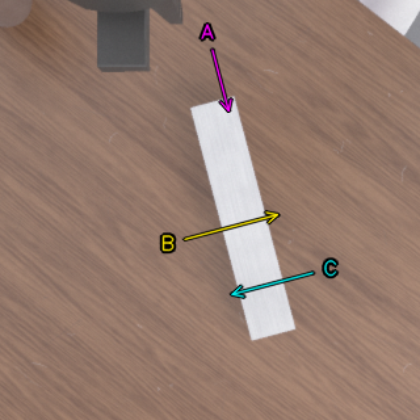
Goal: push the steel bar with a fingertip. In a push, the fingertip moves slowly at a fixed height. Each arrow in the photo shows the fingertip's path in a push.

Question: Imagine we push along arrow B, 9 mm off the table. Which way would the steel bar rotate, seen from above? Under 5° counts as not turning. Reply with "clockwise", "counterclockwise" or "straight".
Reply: counterclockwise
